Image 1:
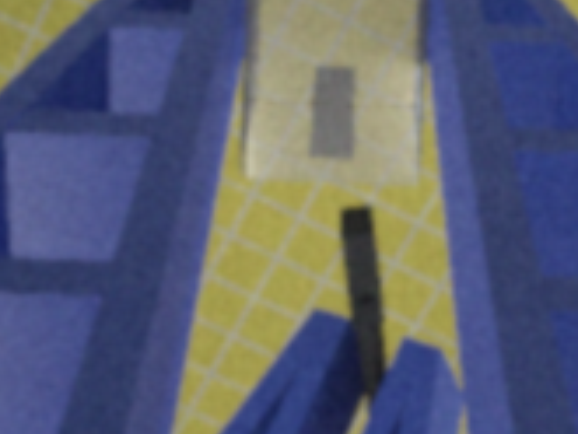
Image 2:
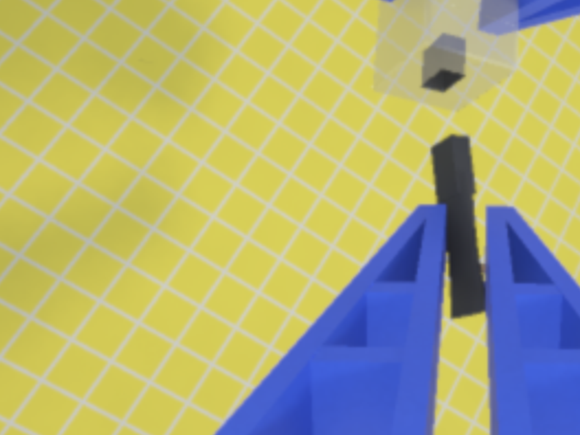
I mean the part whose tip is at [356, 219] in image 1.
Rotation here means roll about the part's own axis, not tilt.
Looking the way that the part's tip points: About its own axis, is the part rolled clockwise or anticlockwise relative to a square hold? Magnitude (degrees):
Clockwise, 31°
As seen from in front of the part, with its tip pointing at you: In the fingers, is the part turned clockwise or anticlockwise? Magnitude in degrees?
Anticlockwise, 31°
